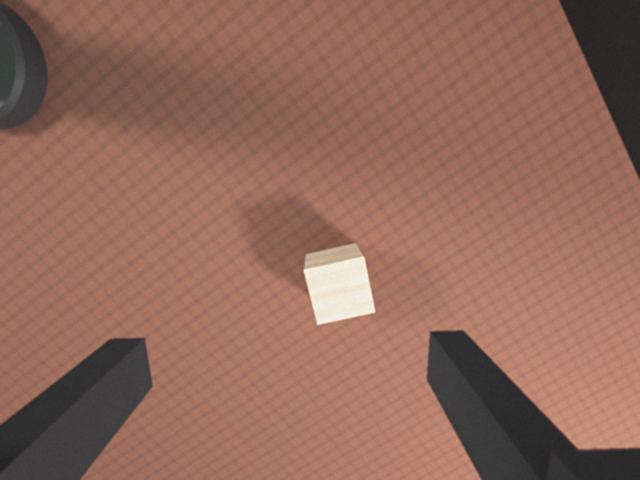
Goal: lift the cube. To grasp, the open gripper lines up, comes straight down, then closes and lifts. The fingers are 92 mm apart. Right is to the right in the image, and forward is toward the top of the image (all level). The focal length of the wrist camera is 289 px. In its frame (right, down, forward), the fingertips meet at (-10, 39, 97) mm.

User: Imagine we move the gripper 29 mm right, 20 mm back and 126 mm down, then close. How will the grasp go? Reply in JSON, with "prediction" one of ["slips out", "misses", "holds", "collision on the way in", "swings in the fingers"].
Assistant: {"prediction": "holds"}
